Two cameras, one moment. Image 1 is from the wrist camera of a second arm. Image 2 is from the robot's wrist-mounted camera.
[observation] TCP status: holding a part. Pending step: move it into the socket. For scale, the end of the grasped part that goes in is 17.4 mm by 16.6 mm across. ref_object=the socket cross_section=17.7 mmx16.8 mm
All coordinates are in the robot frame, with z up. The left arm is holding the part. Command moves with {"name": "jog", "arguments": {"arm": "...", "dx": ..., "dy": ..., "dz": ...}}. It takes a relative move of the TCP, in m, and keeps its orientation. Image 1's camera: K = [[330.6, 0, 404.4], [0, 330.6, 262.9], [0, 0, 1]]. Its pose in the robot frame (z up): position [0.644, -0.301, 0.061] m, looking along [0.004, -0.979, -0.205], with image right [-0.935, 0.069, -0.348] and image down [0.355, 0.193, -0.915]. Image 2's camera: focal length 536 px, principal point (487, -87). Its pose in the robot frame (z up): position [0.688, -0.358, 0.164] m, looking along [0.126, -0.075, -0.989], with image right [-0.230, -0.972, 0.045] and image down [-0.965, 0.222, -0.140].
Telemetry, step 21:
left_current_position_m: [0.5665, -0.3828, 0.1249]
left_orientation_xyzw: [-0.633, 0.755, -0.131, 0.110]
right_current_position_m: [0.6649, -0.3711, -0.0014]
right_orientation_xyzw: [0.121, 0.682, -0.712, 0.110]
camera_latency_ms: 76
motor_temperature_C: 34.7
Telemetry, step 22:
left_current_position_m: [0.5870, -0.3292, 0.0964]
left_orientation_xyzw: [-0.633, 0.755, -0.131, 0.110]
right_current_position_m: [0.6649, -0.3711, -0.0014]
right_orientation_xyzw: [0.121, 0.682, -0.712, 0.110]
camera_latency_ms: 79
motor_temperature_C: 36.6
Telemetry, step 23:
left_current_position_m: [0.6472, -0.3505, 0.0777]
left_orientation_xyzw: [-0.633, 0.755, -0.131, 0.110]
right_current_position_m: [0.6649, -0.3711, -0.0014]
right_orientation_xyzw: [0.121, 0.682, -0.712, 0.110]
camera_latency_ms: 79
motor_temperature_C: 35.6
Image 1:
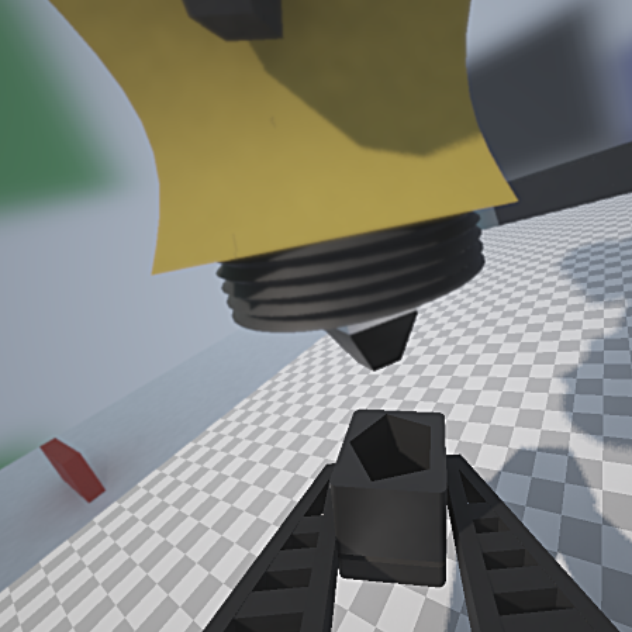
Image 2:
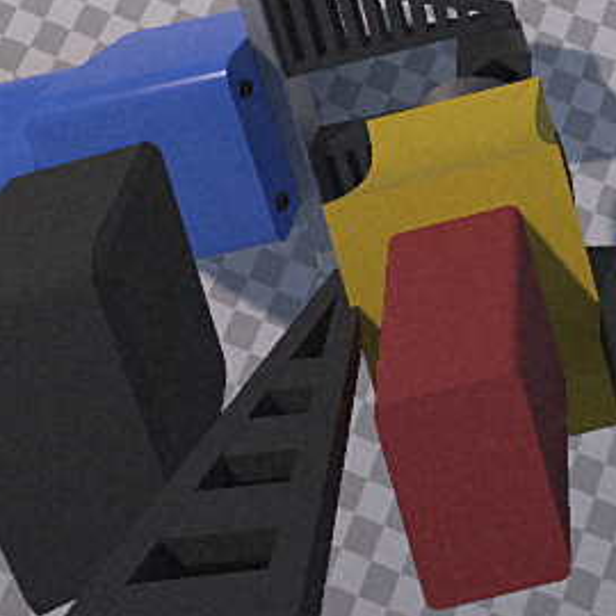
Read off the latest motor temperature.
35.6 C
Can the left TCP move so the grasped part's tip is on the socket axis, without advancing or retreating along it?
{"name": "jog", "arguments": {"arm": "left", "dx": -0.0016, "dy": -0.0046, "dz": -0.0003}}
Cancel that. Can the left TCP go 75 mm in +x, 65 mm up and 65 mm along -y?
{"name": "jog", "arguments": {"arm": "left", "dx": 0.0750, "dy": -0.0650, "dz": 0.0650}}
